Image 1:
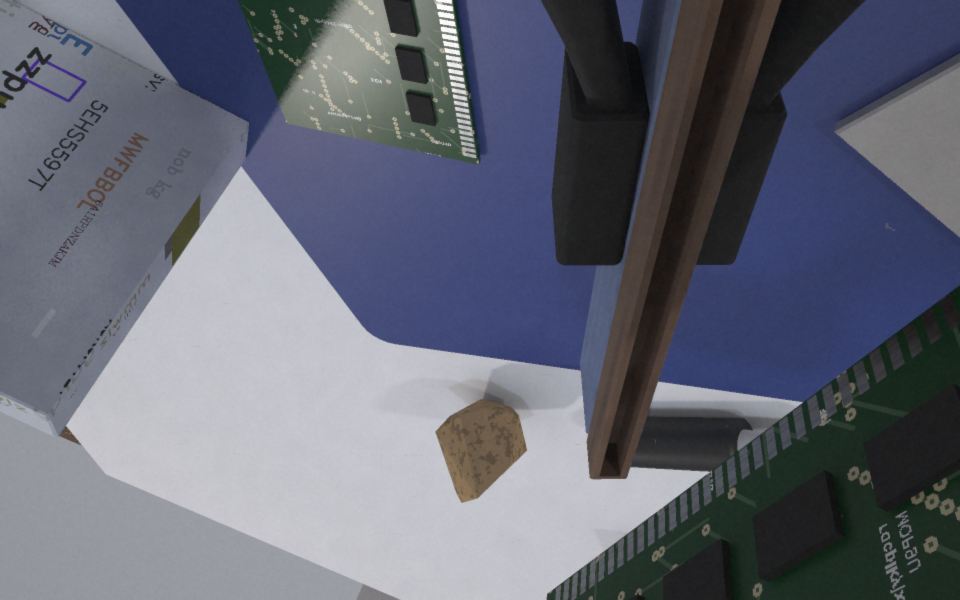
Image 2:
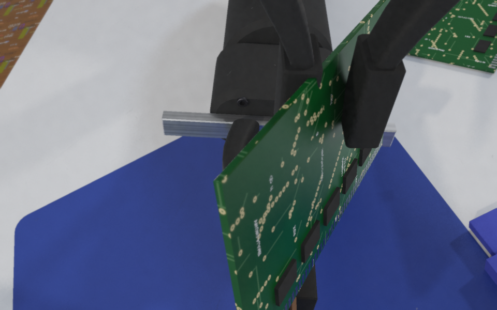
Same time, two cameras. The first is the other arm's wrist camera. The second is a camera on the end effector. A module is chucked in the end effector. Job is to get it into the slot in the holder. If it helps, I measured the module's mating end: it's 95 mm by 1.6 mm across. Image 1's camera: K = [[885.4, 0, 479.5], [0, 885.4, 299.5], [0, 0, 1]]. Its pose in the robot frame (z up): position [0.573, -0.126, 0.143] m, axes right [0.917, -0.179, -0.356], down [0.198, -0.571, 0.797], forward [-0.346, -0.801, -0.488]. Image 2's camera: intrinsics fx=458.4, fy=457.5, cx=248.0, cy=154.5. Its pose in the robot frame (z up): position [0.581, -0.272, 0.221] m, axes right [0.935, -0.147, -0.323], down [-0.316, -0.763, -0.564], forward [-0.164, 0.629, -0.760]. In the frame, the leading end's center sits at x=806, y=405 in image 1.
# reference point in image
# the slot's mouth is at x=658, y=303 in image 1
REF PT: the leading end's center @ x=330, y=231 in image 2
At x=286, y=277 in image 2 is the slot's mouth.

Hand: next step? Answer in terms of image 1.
Swing the module's rear end 4° right and 14° to the far side, pivoting on its leading end. Twist it 28° counterclockwise, as seen from its rear end. Shift the module 13.0 mm left and 3.0 mm to the far side. Then guide it straight in.

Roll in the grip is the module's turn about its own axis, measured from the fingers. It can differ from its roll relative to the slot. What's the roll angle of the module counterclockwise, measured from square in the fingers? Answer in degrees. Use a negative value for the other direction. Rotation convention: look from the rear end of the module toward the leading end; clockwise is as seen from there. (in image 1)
-31
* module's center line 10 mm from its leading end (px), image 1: x=821, y=488
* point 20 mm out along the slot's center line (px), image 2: x=293, y=246
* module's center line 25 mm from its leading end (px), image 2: x=331, y=166
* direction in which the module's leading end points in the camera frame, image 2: [0.09, 0.79, 0.61]
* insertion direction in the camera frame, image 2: [-0.04, 0.64, 0.77]
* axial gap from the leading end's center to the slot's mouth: 17.4 mm
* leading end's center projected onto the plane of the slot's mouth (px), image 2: x=320, y=258
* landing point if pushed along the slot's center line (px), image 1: x=771, y=266
